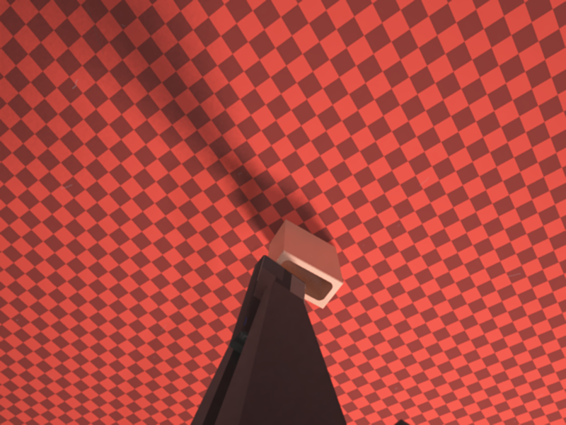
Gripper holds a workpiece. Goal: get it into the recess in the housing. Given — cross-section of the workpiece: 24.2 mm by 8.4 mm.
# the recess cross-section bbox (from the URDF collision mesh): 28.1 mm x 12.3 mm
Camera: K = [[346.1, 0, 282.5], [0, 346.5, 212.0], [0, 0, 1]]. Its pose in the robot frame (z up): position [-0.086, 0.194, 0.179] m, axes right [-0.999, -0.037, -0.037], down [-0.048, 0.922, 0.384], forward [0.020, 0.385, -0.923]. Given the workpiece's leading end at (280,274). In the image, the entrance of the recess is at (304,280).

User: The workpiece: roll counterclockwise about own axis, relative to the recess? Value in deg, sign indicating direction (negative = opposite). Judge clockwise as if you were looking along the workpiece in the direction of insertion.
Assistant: -6

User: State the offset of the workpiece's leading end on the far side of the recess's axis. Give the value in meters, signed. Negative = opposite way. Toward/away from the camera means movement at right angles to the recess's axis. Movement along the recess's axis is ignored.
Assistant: -0.0067

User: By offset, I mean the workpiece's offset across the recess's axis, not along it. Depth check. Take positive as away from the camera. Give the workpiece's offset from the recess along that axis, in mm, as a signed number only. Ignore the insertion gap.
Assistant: -6.7

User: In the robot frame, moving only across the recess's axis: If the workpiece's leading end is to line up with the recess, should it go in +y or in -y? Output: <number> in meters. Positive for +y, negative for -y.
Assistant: +0.0063

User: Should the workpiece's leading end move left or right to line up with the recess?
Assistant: right

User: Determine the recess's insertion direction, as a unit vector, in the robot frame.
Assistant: [0.00, 0.00, -1.00]

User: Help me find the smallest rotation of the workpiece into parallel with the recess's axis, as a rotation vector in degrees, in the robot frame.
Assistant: [-2, -3, 0]

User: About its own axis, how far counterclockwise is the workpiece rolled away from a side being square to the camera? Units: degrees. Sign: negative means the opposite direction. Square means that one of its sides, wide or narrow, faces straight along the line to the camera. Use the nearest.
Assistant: -28

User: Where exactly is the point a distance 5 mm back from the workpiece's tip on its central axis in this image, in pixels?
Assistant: (279,280)

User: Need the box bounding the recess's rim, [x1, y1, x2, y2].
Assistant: [272, 258, 335, 302]

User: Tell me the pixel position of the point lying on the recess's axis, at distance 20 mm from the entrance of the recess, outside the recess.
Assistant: (304,307)

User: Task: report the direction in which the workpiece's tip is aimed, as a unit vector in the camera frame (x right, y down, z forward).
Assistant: [0.09, -0.35, 0.93]

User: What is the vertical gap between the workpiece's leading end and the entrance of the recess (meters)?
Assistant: 0.0053

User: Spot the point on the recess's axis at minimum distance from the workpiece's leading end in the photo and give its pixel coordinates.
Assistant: (304,287)

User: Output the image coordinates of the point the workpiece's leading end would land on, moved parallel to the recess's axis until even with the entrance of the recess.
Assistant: (280,268)

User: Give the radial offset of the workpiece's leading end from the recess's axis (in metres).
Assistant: 0.0131

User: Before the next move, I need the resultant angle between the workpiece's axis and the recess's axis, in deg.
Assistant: 3
